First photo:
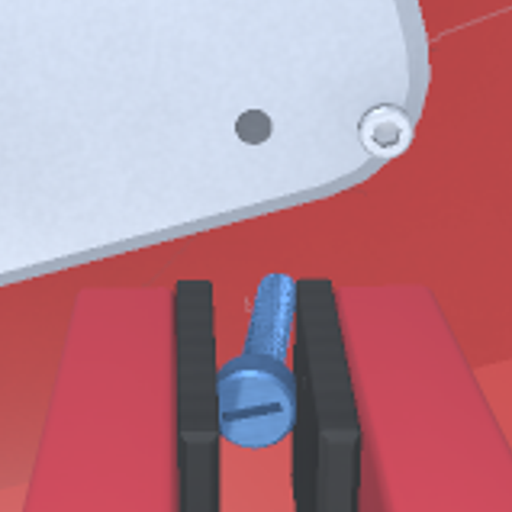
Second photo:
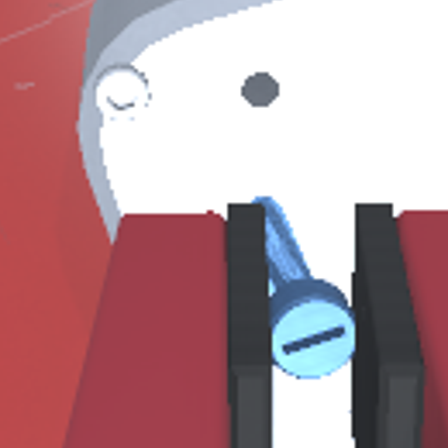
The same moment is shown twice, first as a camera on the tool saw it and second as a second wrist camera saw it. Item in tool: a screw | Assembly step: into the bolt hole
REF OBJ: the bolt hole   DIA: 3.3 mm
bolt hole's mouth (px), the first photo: x=253, y=127
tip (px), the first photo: x=277, y=290
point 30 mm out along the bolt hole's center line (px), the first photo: x=260, y=261
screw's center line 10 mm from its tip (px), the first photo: x=265, y=349
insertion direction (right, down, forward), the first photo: [0.03, -0.44, 0.90]
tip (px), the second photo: x=262, y=214
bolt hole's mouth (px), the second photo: x=260, y=90
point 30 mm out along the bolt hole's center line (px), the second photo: x=280, y=241
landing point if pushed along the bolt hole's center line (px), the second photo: x=244, y=65
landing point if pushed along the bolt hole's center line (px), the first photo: x=268, y=150
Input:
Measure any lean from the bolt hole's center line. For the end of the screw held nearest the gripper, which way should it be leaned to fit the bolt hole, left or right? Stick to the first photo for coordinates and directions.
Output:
right
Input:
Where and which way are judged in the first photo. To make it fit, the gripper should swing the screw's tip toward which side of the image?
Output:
Left
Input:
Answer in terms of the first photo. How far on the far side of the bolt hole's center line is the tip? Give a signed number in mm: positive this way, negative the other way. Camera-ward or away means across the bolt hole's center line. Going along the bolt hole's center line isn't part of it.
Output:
2.3
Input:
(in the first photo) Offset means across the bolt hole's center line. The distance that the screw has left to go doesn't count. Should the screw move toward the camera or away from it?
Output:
toward
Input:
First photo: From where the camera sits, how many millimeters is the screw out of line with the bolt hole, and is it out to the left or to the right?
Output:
1.1 mm, to the right
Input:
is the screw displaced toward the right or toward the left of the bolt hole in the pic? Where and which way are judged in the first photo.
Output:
toward the right
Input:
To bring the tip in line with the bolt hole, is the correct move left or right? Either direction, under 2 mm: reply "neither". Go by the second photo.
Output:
neither
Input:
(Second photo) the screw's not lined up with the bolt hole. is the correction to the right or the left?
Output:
to the right
